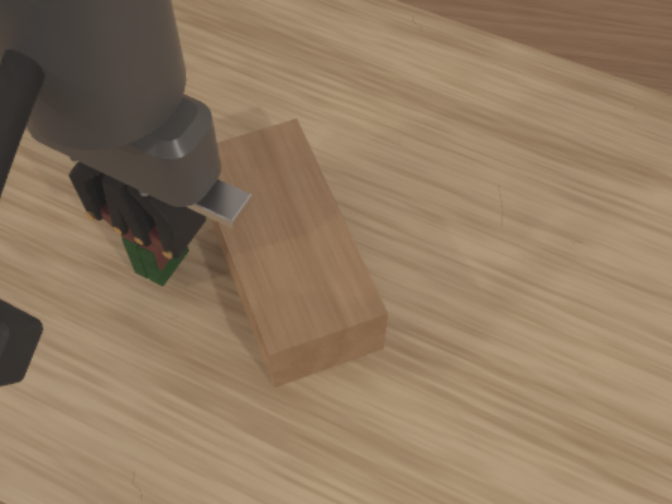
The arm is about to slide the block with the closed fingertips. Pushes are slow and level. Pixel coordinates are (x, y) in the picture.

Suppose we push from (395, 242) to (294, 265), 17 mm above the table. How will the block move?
It slides, and turns clockwise by about 25° (seen from above).
